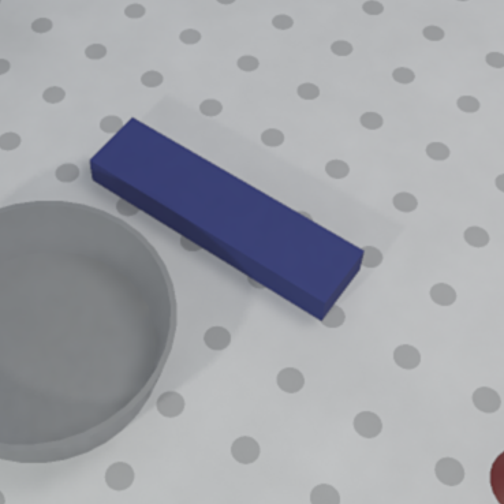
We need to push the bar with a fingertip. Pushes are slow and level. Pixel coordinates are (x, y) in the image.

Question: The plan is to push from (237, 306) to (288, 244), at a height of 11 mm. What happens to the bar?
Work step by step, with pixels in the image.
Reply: In the image, it goes mostly up.
The center of mass is at (221, 213).
The push's line passes right of the center of mass.
Pushing up, right of the center of mass, turns it counterclockwise.
Answer: It slides, and turns counterclockwise by about 20° (seen from above).
